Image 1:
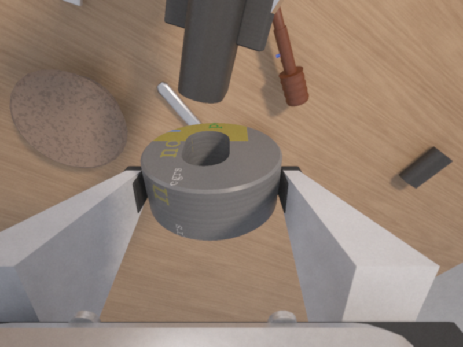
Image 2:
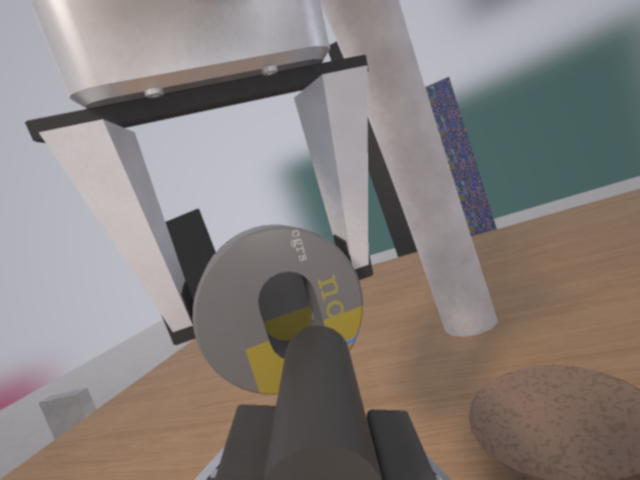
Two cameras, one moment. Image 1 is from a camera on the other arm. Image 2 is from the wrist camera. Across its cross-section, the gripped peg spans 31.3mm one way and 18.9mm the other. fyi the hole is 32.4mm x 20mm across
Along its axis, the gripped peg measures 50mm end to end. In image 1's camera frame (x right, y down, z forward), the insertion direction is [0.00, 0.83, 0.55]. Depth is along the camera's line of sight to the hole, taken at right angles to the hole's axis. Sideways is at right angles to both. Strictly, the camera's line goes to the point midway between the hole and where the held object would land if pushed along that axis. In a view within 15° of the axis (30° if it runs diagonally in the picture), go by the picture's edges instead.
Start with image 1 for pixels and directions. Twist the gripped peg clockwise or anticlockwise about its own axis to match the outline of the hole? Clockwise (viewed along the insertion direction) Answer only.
Anticlockwise
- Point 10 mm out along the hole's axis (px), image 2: (298, 326)
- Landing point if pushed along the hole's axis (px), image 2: (305, 349)
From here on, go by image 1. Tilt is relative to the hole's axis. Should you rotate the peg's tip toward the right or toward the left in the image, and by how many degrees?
Toward the right, 13°
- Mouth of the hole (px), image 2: (292, 316)
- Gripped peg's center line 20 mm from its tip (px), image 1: (213, 39)
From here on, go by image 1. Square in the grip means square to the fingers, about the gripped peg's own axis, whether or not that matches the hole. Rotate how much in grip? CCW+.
-11°
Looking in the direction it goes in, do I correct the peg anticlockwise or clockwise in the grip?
clockwise
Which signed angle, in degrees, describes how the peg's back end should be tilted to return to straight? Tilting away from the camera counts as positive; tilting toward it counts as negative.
+4°
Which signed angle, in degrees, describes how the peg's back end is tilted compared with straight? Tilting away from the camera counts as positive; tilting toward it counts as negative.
-4°
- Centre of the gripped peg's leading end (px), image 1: (204, 89)
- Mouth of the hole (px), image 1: (206, 146)
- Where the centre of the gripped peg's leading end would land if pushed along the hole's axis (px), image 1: (206, 133)
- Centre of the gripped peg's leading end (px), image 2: (320, 376)
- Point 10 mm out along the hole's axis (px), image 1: (205, 124)
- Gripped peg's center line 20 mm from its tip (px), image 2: (322, 418)
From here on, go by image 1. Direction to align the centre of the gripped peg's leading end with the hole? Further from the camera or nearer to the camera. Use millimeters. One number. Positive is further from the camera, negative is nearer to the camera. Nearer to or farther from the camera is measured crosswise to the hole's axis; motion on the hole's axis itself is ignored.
-12.9
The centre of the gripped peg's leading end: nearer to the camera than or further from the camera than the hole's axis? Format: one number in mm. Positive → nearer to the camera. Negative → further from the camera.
-12.9
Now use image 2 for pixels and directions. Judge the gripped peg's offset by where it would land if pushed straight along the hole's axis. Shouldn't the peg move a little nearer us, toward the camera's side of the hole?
Yes
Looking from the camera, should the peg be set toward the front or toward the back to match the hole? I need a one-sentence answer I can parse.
It should be set toward the front.
